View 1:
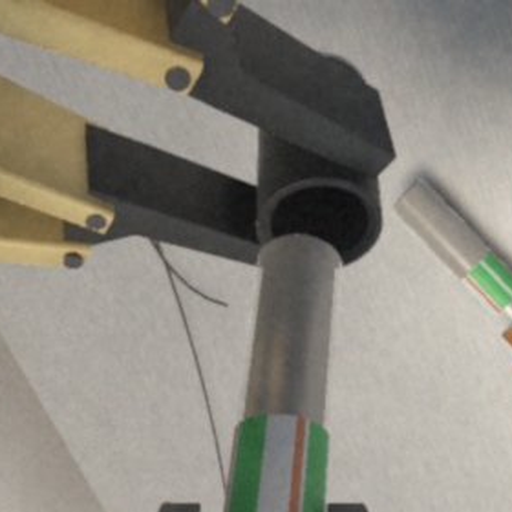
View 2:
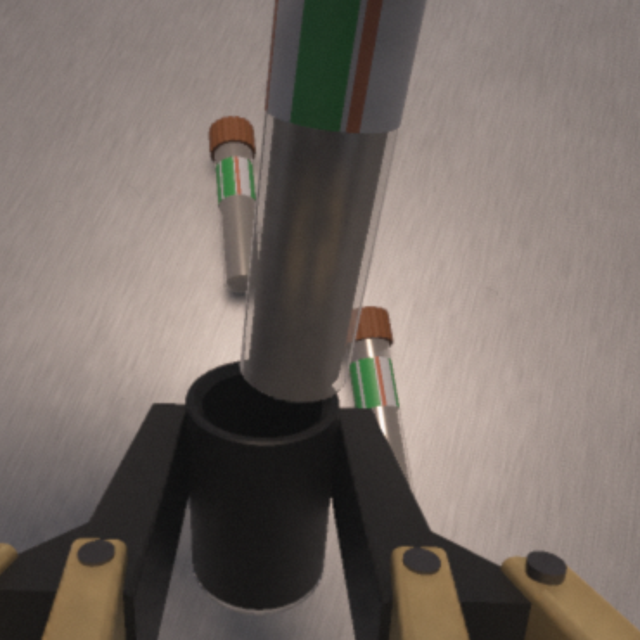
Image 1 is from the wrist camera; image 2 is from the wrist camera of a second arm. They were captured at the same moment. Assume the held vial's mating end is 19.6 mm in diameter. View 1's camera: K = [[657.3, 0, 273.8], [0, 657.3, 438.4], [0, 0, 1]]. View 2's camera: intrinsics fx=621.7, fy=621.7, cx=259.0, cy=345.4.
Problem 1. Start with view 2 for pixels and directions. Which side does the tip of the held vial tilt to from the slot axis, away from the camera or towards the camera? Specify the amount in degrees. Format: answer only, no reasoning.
Away, 4°
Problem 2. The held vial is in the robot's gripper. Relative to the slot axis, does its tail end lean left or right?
Right
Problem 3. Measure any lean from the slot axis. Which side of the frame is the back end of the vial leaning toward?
Right
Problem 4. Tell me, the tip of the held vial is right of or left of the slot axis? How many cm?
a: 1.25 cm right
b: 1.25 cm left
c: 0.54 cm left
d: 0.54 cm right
d
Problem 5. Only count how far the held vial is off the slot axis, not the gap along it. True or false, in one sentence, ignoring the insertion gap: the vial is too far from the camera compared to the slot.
False, it is not too far from the camera.
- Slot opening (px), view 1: (319, 230)
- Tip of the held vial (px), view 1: (299, 261)
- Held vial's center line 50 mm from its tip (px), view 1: (279, 457)
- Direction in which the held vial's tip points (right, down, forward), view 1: [0.10, -0.90, 0.43]
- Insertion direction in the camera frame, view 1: [0.00, -0.89, 0.45]
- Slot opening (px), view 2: (262, 396)
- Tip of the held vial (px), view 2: (292, 373)
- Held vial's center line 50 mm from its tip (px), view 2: (337, 81)
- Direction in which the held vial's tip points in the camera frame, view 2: [-0.10, 0.84, 0.53]
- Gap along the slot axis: 0.64 cm
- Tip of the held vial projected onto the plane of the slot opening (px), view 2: (291, 402)
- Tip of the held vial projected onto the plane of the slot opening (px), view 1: (299, 240)
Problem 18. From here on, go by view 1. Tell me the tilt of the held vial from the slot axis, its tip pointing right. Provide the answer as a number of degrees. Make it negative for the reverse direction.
6
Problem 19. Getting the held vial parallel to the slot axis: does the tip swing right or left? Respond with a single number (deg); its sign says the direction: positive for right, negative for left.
-6
